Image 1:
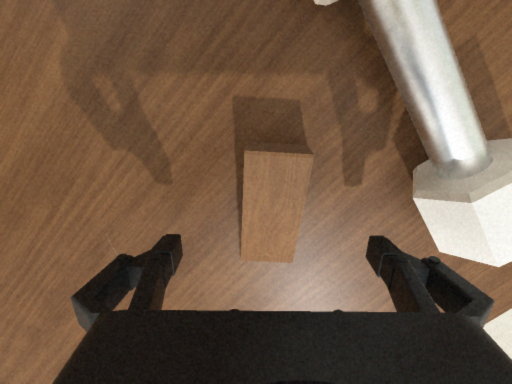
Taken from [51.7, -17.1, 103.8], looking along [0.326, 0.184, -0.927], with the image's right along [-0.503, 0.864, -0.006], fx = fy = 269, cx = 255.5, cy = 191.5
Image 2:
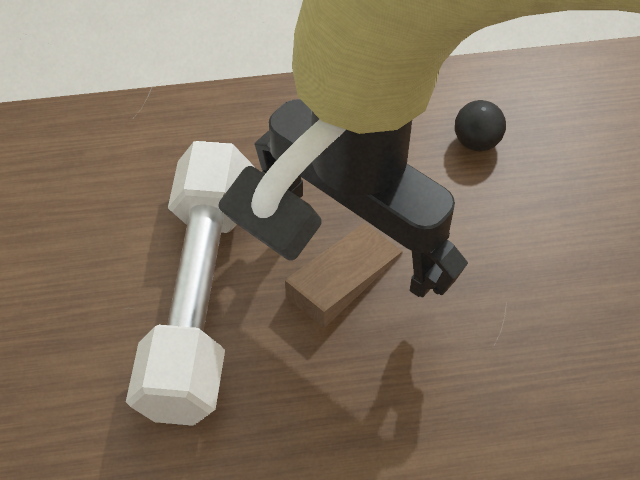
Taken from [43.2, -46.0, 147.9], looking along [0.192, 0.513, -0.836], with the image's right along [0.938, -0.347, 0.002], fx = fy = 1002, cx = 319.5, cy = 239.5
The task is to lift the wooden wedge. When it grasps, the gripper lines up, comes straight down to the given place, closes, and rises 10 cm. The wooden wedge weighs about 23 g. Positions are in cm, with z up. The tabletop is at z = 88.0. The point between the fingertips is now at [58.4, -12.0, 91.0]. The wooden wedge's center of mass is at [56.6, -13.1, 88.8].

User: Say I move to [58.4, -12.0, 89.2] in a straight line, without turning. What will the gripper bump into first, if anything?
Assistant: Nothing
